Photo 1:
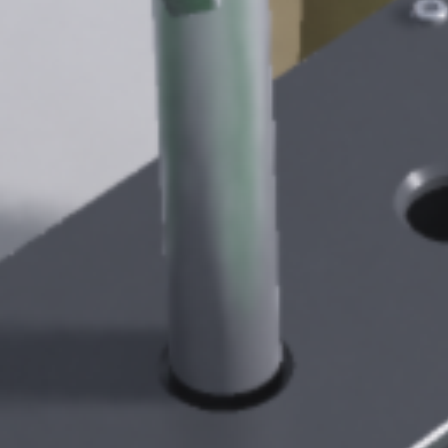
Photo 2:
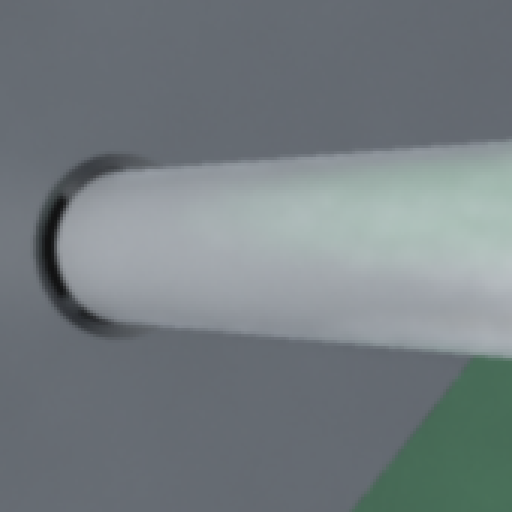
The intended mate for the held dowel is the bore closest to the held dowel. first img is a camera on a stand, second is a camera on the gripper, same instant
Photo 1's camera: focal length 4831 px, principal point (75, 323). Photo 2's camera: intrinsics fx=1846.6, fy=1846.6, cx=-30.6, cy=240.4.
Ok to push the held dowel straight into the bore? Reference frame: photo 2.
Yes. It's lined up and straight, so slide it straight in.
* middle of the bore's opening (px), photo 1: (225, 366)
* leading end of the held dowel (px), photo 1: (225, 357)
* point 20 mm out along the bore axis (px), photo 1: (219, 220)
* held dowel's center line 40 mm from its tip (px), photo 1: (212, 56)
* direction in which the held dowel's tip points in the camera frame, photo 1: [0.05, 0.76, 0.65]
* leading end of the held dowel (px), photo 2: (126, 246)
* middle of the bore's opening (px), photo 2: (120, 246)
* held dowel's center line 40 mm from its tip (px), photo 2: (443, 248)
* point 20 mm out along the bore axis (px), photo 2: (252, 246)
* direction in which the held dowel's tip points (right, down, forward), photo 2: [-0.37, 0.00, 0.93]
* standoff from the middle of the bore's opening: 1.2 mm
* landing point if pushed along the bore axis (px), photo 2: (119, 246)
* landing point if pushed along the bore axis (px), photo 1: (225, 365)
